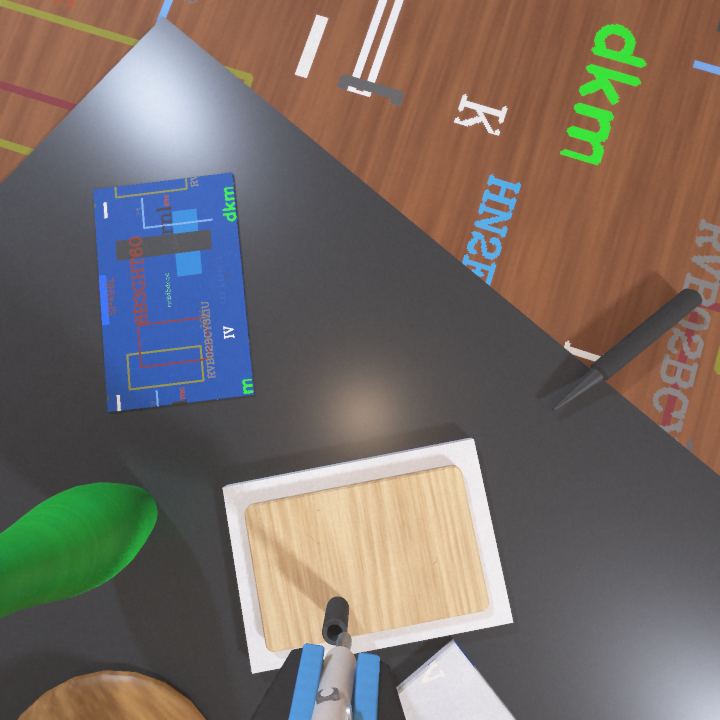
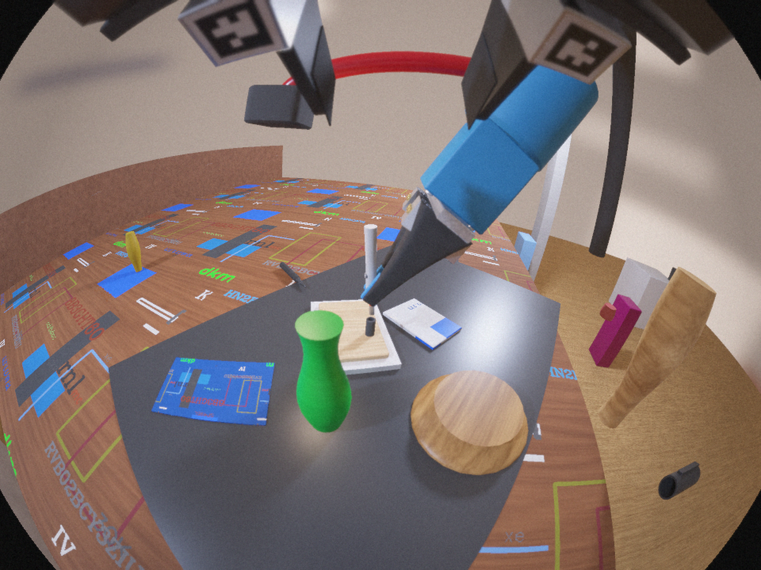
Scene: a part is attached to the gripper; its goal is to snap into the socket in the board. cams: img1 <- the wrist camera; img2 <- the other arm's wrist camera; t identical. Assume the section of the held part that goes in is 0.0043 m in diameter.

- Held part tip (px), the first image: (344, 639)
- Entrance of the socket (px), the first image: (334, 632)
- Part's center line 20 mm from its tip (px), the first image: (337, 677)
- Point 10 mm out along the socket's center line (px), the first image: (331, 652)
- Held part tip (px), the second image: (371, 313)
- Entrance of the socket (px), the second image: (371, 319)
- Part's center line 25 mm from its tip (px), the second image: (371, 286)
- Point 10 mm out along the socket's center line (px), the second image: (372, 308)
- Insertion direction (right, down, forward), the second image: [-0.10, 0.87, 0.48]
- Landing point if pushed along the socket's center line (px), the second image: (371, 316)
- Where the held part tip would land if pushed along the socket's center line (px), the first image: (345, 634)

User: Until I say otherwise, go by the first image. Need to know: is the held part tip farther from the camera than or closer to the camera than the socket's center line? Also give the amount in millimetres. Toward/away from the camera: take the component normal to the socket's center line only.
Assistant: 0.1 mm farther

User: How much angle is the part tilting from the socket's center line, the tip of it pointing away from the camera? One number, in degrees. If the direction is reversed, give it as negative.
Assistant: 5

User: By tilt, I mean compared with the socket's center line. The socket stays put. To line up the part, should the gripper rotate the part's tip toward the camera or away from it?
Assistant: Rotate the tip 5° toward the camera.

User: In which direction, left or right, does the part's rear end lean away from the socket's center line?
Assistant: Left

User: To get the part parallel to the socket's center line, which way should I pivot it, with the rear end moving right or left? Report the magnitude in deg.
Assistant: 3 deg right
